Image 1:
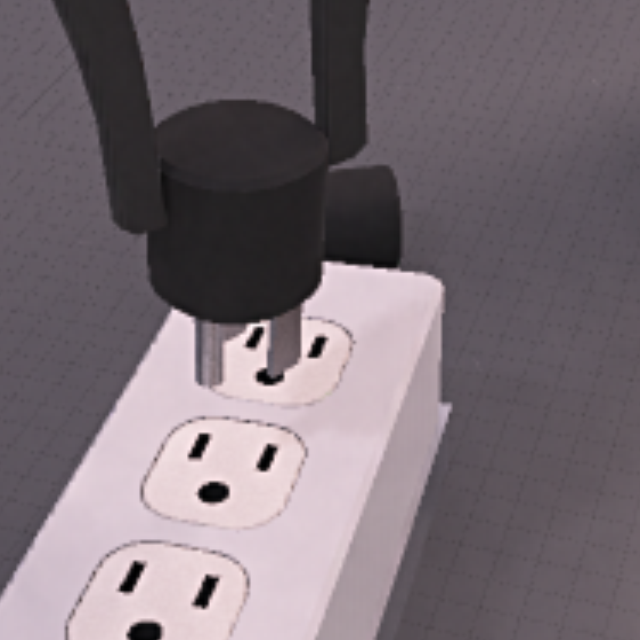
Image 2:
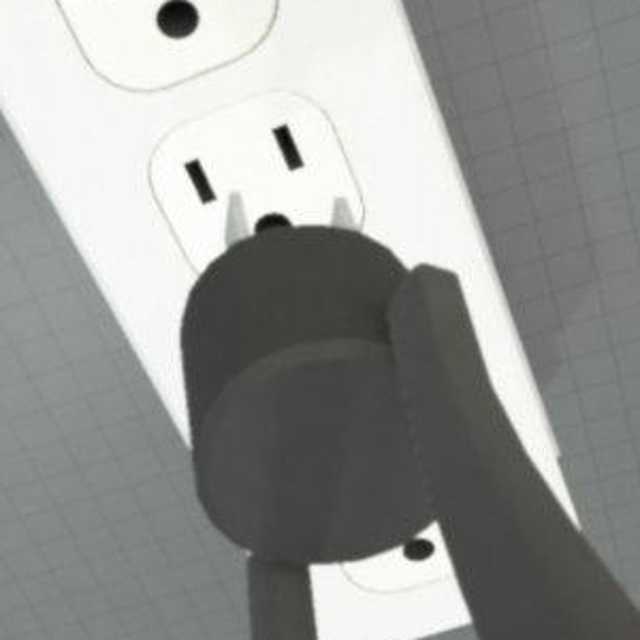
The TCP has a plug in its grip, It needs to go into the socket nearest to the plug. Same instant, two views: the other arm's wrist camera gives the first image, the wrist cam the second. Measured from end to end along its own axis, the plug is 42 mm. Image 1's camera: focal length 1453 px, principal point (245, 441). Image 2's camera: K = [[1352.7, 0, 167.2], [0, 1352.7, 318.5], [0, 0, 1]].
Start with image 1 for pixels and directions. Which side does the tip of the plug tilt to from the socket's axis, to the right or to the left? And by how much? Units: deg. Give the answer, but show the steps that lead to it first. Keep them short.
Tip at (235, 366)
30 mm back along its center line: (235, 209)
If it were straight, that would be at (223, 210)
The difference has a component of 12.7 px to the right
At about 6.47 px/mm, that's 12.7 / 6.47 = 2.0 mm
Its tail end leans asin(2.0 / 30) = 4° that way, so its tip points to the left
So: 4 degrees left
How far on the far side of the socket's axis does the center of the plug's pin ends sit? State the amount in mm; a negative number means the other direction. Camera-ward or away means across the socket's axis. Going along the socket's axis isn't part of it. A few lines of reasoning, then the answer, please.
Image 1: tip at (235, 366), socket at (224, 470)
Image 2: tip at (278, 252), socket at (257, 195)
Let g be the gap along the axis, d the offset away from image 1's camera, and s the offset to the right in image 1
s ≈ 3.4 mm
In image 1 it looks 17.1 mm out along the axis: 0.75 g + 0.66 d - 0.01 s = 17.1
In image 2 it looks 7.3 mm out along the axis: 0.5 g - 0.71 d - 0.5 s = 7.3
Solving: g = 21.0 mm, d = 2.1 mm
So: 2.1
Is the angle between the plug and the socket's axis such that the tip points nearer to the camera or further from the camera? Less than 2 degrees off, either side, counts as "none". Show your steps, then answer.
If it were straight, the plug would be seen about 53° from end-on
It's seen about 53° from end-on
Its tail end leans 53 - 53 = 0°
So: none
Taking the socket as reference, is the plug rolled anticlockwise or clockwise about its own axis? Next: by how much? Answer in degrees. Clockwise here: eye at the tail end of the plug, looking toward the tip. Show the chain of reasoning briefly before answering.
Across its tip, its midline runs from (199, 386) to (269, 346)
Matched to the socket, that would run from (219, 394) to (249, 339)
So it's rolled about 28° clockwise
So: 28 degrees clockwise
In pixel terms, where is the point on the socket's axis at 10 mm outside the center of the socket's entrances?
(220, 426)
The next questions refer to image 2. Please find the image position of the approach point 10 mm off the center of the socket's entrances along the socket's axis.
(263, 233)
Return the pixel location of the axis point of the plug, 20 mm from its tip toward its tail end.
(302, 341)
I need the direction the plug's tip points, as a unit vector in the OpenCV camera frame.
[-0.06, -0.53, 0.85]
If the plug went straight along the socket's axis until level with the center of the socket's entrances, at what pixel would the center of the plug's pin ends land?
(265, 170)
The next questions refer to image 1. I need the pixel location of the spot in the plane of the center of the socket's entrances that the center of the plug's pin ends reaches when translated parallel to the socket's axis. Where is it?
(242, 461)
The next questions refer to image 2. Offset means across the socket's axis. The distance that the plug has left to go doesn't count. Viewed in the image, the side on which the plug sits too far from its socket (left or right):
Right
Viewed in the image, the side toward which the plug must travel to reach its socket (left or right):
Left
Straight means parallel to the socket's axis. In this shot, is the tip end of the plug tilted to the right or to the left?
It's tilted to the left.
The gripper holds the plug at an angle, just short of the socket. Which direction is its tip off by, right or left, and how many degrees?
Left, 3 degrees
